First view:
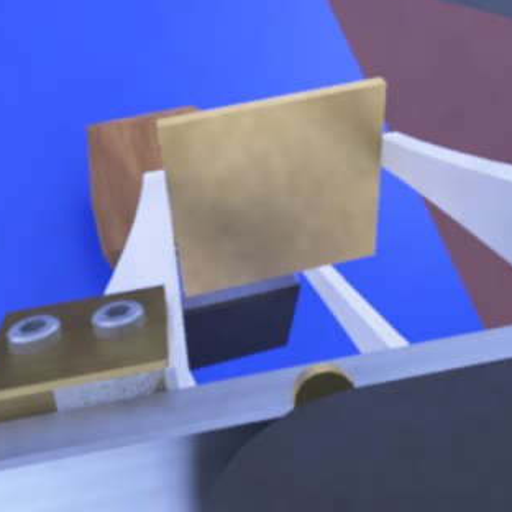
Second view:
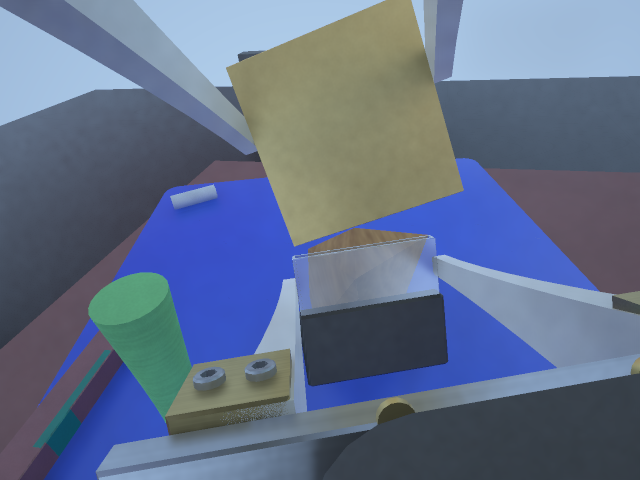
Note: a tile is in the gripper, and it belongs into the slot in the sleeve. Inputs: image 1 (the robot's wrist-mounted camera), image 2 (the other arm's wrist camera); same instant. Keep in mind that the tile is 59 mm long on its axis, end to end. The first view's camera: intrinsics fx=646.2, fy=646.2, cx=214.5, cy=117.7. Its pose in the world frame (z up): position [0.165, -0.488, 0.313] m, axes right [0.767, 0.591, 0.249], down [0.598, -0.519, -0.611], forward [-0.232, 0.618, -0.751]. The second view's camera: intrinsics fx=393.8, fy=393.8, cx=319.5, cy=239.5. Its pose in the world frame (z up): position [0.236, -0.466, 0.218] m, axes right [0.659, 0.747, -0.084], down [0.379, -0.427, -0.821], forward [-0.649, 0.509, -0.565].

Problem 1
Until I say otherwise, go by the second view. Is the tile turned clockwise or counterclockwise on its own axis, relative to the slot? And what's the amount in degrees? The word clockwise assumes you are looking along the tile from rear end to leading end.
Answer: Clockwise, 10°
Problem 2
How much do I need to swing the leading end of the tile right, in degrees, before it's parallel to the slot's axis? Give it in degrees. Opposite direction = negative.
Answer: -12
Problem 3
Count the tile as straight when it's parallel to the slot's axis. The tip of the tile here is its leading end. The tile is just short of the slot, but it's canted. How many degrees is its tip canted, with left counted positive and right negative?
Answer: -12°
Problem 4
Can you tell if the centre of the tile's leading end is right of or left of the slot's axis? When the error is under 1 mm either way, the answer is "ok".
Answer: Right
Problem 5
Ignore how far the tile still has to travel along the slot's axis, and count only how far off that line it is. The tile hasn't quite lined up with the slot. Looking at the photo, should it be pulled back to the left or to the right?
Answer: It should be pulled back to the left.
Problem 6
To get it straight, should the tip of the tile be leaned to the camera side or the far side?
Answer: Lean it 2° to the camera side.
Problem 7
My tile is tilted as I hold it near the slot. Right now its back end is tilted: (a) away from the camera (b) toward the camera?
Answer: b
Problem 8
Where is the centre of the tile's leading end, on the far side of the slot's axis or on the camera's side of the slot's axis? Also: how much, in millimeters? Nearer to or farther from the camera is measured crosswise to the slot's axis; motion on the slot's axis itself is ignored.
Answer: Camera's side, 33 mm
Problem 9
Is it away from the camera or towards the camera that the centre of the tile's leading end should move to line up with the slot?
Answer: Away
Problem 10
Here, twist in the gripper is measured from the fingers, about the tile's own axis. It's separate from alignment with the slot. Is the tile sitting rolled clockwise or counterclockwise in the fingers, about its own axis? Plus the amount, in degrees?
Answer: Counterclockwise, 3°
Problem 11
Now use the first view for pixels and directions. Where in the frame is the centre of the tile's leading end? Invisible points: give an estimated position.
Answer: [280, 272]
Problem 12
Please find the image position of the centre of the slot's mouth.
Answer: [229, 242]
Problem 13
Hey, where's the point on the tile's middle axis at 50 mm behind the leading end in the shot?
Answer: [273, 130]
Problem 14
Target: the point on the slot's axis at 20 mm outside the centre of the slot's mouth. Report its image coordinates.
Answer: [237, 195]
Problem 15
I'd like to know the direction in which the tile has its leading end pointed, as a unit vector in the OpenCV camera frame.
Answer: [0.09, 0.83, 0.55]
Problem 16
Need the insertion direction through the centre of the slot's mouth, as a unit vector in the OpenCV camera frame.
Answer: [-0.11, 0.86, 0.49]
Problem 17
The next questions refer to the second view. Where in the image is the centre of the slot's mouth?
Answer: [363, 246]
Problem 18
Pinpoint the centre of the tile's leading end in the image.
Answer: [375, 219]
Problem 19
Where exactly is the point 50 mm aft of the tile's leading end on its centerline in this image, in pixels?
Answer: [323, 61]
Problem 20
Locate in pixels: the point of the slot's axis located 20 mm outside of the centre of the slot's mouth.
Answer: [357, 198]
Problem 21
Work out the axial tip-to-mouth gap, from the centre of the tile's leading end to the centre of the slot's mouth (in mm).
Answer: 17 mm
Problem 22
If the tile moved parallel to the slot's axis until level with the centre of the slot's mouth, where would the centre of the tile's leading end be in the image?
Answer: [381, 268]
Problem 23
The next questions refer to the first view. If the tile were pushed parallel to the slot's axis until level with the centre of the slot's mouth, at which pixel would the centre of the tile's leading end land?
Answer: [271, 313]
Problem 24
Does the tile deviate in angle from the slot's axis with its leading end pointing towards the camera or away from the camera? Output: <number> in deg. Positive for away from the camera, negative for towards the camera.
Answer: 6
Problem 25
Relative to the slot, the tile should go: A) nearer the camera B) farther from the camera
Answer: B
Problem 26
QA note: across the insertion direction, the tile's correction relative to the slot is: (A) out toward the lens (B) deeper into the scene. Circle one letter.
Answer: B
